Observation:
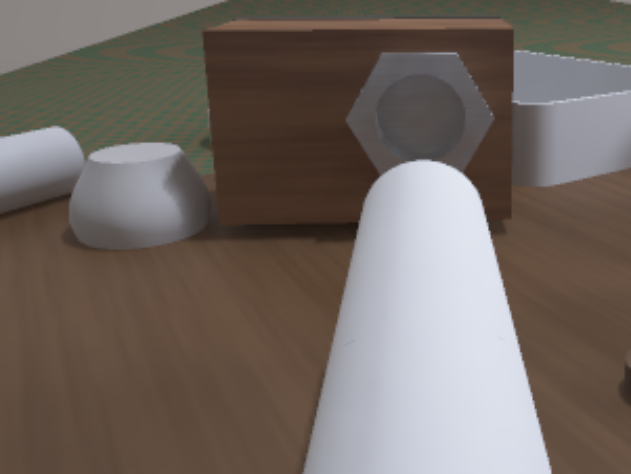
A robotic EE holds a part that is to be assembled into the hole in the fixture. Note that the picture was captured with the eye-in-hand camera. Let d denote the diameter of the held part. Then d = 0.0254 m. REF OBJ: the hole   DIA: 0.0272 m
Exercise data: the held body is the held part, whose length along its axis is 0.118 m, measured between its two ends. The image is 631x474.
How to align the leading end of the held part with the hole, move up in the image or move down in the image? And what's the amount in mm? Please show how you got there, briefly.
Tip at [423, 219], hole at [420, 119]
Gap along the axis ≈ 75.7 mm
Pushed straight in, it lands at [421, 138]
Its miss has a component of 19.2 px down in the image
Scale that way ≈ 3.24 px/mm
Offset = 19.2 / 3.24 = 5.9 mm
Final answer: 5.9 mm up

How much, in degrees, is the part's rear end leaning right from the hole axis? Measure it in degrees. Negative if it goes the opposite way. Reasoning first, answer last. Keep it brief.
Tip at [423, 219]
50 mm back along its center line: [424, 330]
If it were straight, that would be at [424, 330]
The difference has a component of 0.0 px right
At about 6.86 px/mm, that's 0.0 / 6.86 = 0.0 mm
Its rear end leans asin(0.0 / 50) = 0° that way
Final answer: 0

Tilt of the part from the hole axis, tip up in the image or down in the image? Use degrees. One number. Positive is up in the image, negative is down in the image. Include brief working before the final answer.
Tip at [423, 219]
50 mm back along its center line: [424, 330]
If it were straight, that would be at [424, 330]
The difference has a component of 0.0 px down in the image
At about 6.25 px/mm, that's 0.0 / 6.25 = 0.0 mm
Its rear end leans asin(0.0 / 50) = 0° that way
Final answer: 0
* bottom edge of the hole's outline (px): [421, 163]
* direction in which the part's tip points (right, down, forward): [-0.05, -0.26, 0.97]
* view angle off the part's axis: 19°
